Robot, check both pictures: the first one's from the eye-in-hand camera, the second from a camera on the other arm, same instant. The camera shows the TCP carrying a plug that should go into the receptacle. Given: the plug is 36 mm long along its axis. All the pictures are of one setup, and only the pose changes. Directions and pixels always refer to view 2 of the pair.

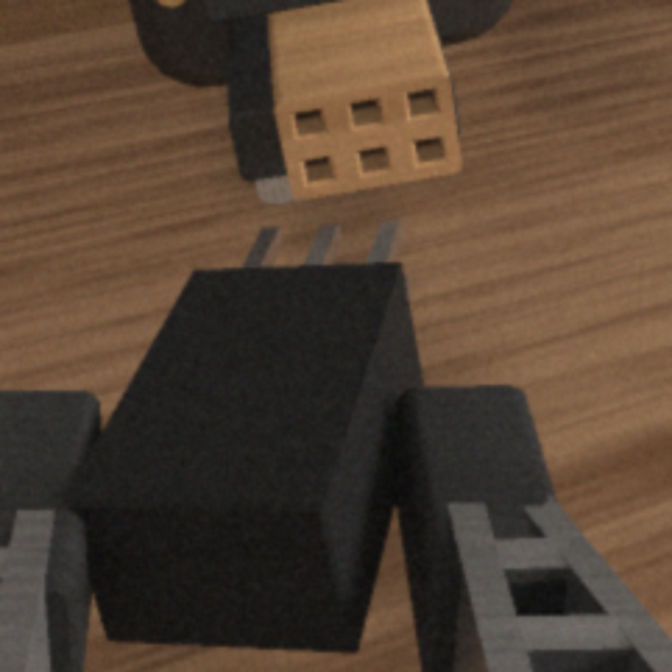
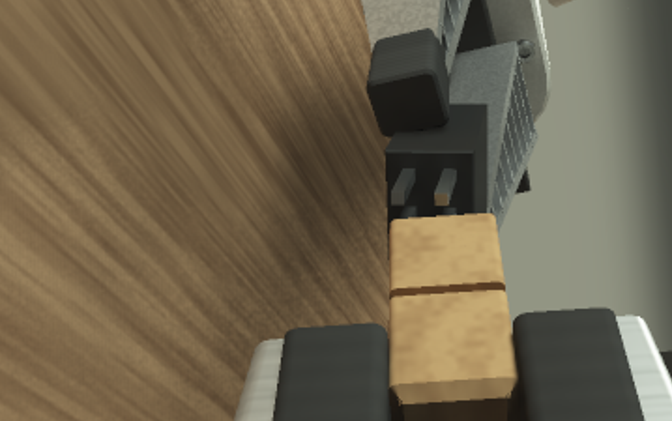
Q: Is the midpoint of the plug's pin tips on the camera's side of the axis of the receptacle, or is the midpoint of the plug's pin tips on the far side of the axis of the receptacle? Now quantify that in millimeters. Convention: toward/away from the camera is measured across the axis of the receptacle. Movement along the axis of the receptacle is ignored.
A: Far side, 4.5 mm

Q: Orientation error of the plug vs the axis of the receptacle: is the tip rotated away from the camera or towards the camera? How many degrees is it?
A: Towards, 16°

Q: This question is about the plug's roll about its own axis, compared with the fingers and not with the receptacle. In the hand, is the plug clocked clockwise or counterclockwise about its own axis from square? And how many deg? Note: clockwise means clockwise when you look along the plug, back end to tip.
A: Counterclockwise, 12°

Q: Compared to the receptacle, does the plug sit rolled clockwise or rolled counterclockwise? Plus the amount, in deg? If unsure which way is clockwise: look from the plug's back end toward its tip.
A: Counterclockwise, 2°
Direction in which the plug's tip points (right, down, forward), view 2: [-0.10, 0.32, -0.94]

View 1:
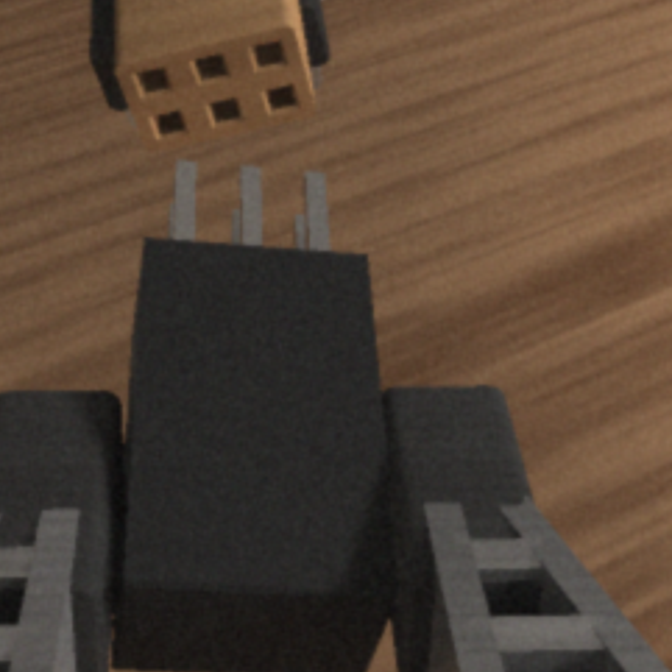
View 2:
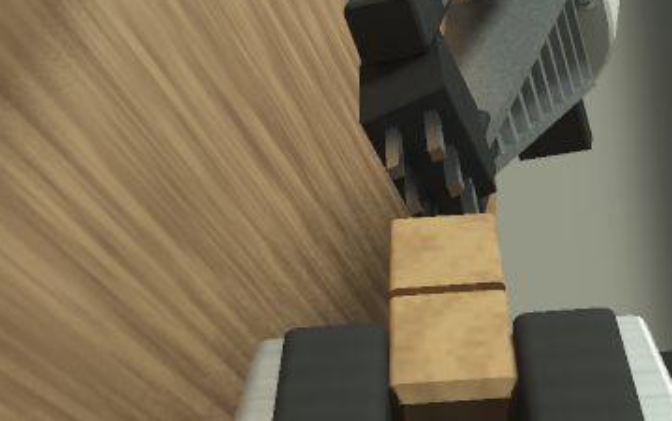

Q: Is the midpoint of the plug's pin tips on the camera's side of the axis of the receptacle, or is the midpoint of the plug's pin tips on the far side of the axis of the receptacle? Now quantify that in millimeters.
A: Camera's side, 1.4 mm

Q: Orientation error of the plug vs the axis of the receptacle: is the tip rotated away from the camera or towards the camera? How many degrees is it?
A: Towards, 4°

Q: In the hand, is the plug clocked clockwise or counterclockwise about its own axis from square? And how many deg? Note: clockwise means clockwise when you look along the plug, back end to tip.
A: Clockwise, 7°

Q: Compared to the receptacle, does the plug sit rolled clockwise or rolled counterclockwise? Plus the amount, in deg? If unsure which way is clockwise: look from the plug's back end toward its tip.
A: Clockwise, 21°
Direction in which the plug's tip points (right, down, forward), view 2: [0.07, 0.50, -0.86]

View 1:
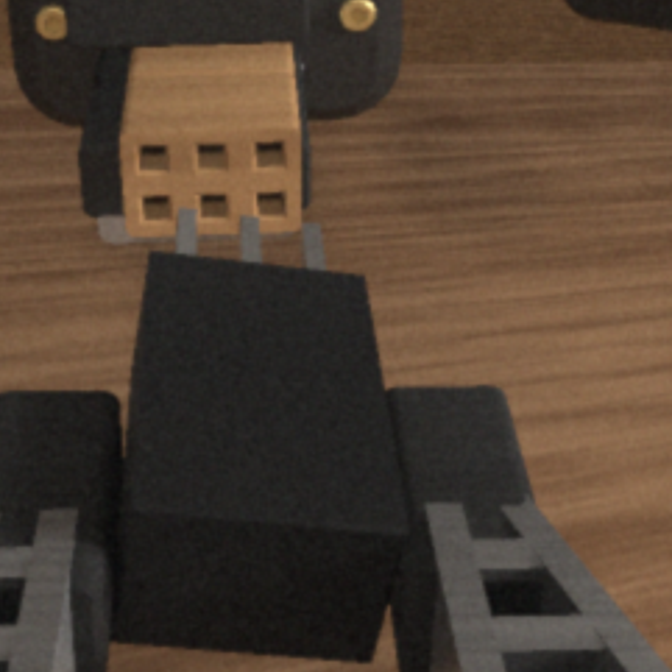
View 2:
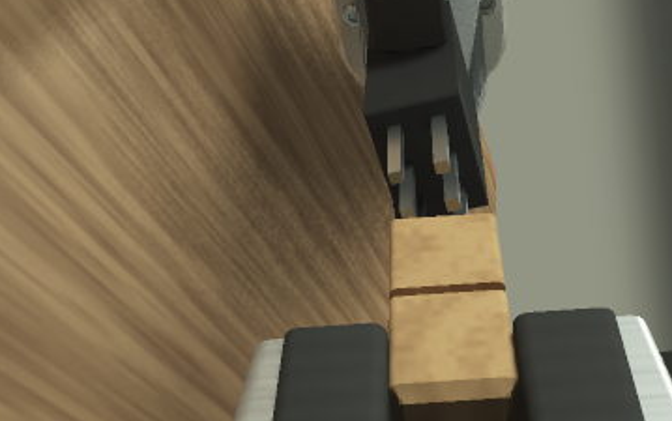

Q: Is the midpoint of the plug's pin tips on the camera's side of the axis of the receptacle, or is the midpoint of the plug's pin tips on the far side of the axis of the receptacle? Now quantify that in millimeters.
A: Camera's side, 2.6 mm

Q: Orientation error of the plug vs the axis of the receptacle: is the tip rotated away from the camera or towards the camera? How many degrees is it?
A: Away, 1°

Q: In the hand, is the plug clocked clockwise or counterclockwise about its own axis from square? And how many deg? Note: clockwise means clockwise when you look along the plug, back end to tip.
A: Clockwise, 9°

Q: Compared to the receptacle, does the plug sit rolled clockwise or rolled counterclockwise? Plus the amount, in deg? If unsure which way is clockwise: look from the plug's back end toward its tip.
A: Clockwise, 11°
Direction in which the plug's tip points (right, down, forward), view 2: [0.04, 0.57, -0.82]

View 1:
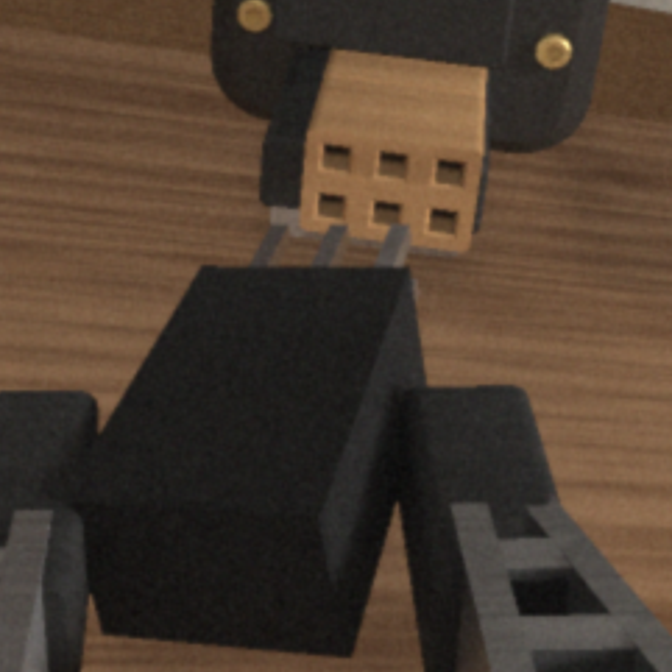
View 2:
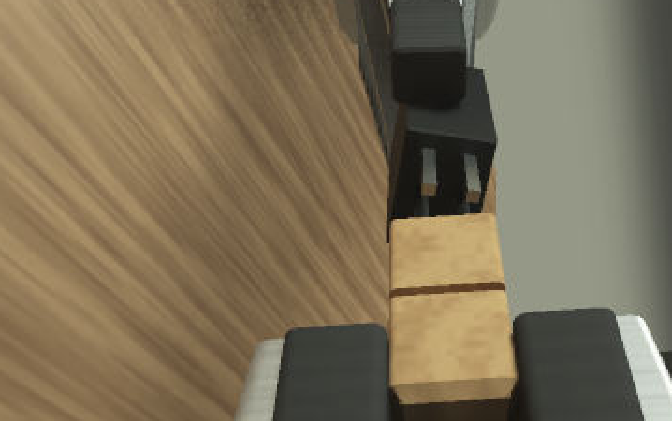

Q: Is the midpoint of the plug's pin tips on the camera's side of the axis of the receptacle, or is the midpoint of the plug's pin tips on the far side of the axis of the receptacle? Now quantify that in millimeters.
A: Far side, 2.7 mm

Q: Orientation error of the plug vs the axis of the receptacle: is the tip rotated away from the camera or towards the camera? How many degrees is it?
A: Towards, 7°

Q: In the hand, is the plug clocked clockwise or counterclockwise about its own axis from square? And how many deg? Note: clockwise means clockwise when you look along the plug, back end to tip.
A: Counterclockwise, 11°

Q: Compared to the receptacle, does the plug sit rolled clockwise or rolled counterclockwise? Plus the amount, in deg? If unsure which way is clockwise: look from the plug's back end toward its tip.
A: Counterclockwise, 14°
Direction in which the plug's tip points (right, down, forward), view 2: [0.03, 0.46, -0.89]
